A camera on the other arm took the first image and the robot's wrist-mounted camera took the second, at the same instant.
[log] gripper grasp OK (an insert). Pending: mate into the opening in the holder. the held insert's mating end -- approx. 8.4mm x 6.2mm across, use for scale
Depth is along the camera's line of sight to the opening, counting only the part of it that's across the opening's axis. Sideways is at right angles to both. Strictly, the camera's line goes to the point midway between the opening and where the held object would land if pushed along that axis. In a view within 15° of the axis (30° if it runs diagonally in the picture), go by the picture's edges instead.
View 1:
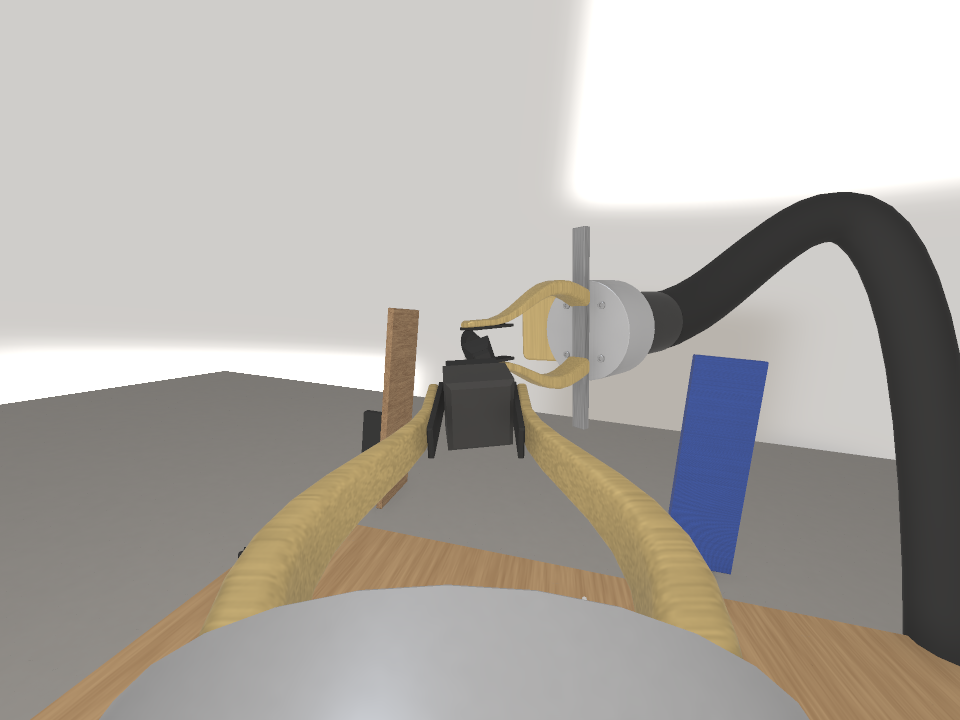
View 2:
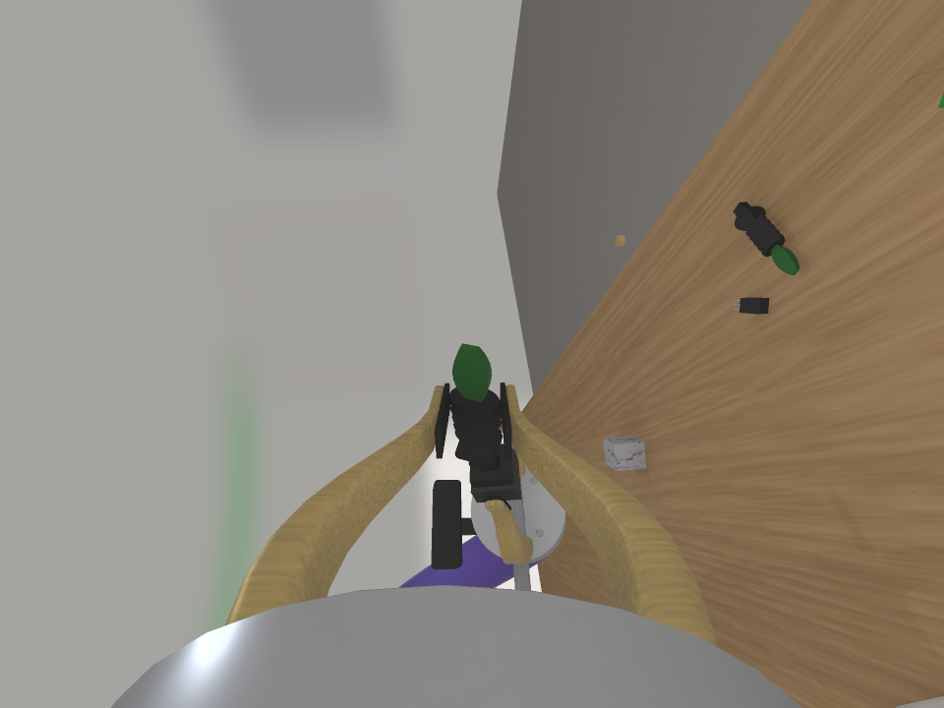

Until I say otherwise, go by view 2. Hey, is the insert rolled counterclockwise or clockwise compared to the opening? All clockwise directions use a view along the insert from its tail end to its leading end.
Clockwise
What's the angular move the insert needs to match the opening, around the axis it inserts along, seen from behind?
16.5 degrees counterclockwise
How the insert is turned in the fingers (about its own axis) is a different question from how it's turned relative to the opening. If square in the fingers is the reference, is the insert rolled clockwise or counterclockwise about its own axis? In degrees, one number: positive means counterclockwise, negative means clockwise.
-16.4
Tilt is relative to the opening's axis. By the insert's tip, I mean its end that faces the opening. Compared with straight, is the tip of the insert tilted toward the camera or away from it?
The tip is tilted 4.1° away from the camera.
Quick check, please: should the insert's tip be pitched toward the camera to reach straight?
Yes
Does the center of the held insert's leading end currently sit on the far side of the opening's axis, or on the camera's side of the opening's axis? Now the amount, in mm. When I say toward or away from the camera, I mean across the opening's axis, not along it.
7.2 mm to the camera's side
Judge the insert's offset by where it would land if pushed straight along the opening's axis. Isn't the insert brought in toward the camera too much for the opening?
Yes
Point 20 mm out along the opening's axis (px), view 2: (481, 442)
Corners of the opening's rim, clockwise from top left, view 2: (480, 456), (499, 454), (499, 468), (480, 470)
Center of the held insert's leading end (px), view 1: (485, 363)
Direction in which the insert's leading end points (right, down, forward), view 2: [0.06, 0.65, 0.76]
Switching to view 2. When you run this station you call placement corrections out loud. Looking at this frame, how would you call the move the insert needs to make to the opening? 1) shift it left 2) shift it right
2
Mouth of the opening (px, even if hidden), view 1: (471, 385)
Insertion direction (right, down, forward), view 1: [0.15, 0.35, -0.93]
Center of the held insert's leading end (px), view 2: (480, 461)
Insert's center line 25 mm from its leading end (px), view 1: (477, 353)
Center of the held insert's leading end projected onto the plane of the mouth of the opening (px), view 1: (493, 381)
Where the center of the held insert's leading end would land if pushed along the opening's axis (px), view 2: (489, 479)
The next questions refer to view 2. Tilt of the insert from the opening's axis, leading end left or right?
Left
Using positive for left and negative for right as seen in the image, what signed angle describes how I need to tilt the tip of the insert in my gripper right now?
-8.7°
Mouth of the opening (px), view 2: (490, 462)
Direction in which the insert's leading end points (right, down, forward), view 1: [0.14, 0.19, -0.97]
